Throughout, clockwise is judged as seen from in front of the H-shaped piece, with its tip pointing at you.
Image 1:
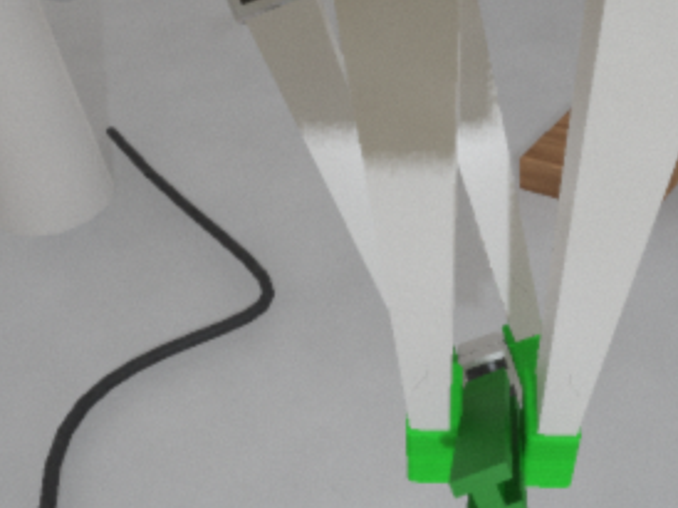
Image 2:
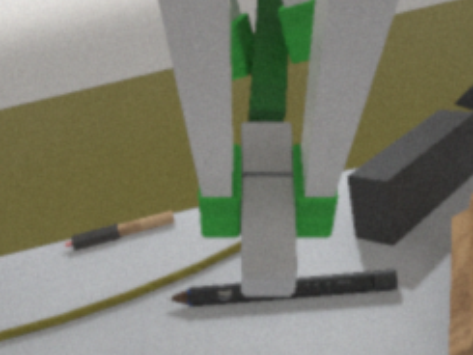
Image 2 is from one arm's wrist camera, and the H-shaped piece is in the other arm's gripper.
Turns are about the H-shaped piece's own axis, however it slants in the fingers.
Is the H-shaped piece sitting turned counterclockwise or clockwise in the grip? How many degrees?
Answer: 24.9° clockwise
